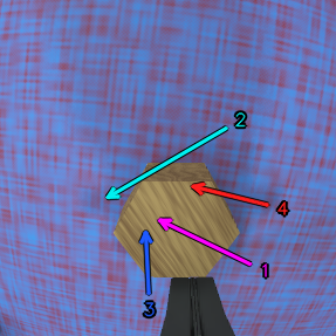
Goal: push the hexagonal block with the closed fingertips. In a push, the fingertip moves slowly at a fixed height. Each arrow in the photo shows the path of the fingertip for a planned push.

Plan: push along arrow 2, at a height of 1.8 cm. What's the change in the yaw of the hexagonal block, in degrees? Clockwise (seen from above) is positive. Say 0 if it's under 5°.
-25
